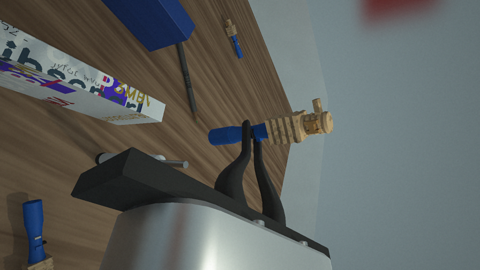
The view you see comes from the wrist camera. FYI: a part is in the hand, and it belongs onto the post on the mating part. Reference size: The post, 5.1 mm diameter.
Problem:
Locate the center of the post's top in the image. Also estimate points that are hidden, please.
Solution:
(185, 164)
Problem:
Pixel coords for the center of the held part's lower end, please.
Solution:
(213, 137)
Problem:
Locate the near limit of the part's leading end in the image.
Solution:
(207, 136)
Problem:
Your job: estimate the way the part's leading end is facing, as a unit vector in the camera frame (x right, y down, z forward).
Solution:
[-0.79, 0.11, 0.60]
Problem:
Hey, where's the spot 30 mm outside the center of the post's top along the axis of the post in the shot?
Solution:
(221, 166)
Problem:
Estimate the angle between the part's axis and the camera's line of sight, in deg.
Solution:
45 degrees
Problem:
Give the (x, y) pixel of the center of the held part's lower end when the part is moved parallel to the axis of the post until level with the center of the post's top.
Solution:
(178, 138)
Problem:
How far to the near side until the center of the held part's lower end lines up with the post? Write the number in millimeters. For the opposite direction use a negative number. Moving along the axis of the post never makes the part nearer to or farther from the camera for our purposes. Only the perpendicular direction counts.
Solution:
-8
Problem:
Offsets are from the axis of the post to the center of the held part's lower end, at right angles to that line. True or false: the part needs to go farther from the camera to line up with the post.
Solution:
True
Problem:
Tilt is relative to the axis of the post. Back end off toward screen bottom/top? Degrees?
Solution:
Toward screen top, 4°
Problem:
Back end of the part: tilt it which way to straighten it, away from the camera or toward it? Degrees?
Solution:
Away from the camera, 8°
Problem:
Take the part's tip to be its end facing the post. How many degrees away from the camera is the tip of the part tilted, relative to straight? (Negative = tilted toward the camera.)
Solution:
8°
